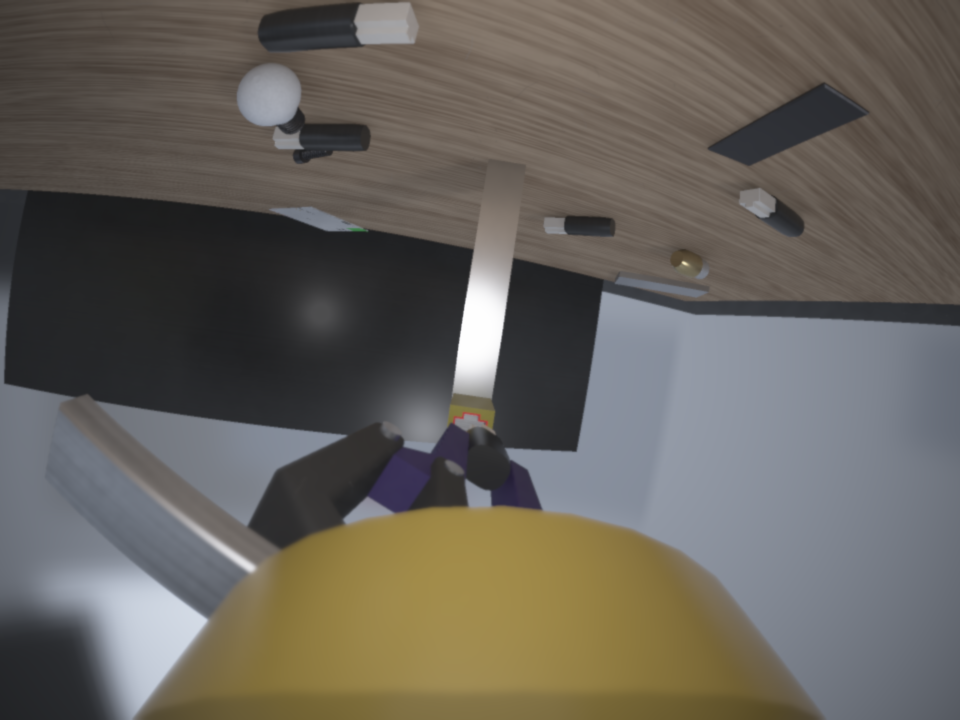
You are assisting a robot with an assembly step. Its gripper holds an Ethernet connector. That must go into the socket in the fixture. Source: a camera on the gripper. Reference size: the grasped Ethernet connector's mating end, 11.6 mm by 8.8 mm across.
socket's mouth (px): (469, 429)
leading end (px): (480, 439)
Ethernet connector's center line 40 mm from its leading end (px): (484, 462)
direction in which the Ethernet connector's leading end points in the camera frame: [-0.03, 0.00, 1.00]
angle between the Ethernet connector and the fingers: 8 degrees
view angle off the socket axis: 11 degrees
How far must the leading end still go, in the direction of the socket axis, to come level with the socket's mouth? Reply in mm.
Hard to tell from nearly end-on: about 0 to 20 mm. A look from the side would help.
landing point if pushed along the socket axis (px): (479, 430)
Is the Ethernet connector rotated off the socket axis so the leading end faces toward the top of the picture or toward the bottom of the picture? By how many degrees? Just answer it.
down, 3 degrees
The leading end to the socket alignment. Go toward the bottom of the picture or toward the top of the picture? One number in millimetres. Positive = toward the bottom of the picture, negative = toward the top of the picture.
-0.5
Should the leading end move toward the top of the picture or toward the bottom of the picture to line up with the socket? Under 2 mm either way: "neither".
neither
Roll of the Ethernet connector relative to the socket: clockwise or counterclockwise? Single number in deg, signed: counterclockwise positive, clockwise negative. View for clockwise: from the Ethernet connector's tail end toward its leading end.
-25
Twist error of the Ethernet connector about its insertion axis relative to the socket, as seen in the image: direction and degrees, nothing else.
clockwise 25°
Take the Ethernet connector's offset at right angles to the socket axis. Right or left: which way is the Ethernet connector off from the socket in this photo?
It's off to the right.
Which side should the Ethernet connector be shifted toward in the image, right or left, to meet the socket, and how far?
Left, 3.9 mm
